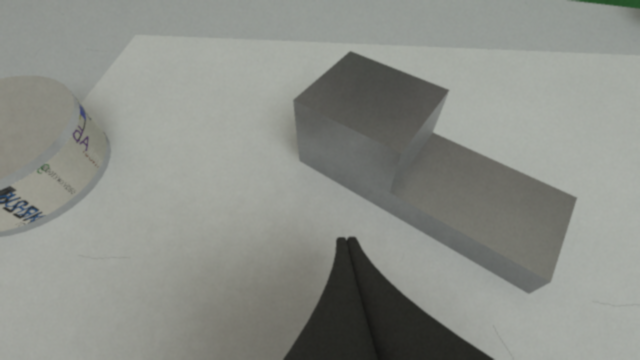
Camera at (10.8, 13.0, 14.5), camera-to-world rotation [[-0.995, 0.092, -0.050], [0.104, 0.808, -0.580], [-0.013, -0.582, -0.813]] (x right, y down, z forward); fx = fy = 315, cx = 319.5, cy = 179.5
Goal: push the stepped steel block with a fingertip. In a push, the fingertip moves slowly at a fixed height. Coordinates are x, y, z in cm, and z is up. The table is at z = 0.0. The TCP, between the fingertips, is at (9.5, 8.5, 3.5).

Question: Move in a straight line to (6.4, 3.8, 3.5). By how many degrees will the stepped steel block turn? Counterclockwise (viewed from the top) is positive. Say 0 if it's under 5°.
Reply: 0

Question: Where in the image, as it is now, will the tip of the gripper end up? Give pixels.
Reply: (397, 148)

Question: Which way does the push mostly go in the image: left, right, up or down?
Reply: up

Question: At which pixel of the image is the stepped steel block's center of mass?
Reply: (400, 152)

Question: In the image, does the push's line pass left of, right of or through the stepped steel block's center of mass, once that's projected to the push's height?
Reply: Through it
